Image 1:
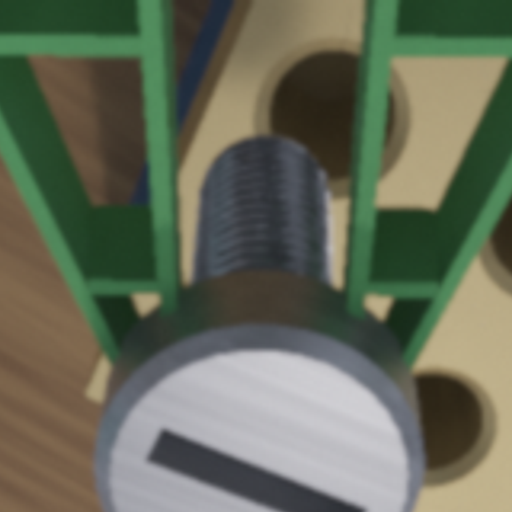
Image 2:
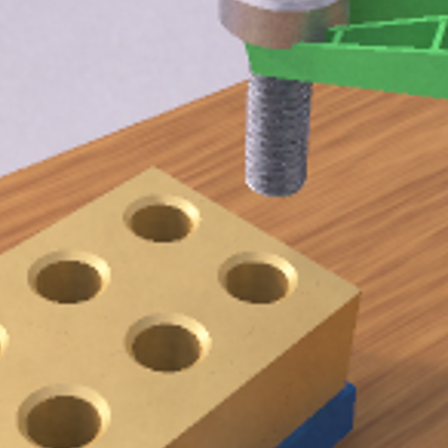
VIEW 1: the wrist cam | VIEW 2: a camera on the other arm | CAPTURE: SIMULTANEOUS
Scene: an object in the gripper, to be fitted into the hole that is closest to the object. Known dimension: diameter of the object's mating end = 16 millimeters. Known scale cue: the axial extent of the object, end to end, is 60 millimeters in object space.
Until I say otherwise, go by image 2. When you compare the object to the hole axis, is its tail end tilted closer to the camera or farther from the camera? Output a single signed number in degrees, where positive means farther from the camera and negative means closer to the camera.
-2
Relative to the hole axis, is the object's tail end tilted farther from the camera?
no
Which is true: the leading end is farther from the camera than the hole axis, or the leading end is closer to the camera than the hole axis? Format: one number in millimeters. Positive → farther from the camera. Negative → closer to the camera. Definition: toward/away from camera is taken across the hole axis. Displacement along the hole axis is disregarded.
7.8
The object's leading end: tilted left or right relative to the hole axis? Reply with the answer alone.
right
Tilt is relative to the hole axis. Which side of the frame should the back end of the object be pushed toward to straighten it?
Right
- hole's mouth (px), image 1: [331, 122]
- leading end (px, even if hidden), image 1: [263, 197]
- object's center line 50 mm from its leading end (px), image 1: [259, 423]
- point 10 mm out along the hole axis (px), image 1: [330, 149]
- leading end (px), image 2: [275, 180]
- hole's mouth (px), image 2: [257, 277]
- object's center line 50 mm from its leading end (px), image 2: [283, 10]
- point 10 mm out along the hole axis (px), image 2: [260, 248]
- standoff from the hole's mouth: 26.5 mm
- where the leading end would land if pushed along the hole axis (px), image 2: [266, 258]
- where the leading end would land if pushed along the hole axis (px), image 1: [272, 119]
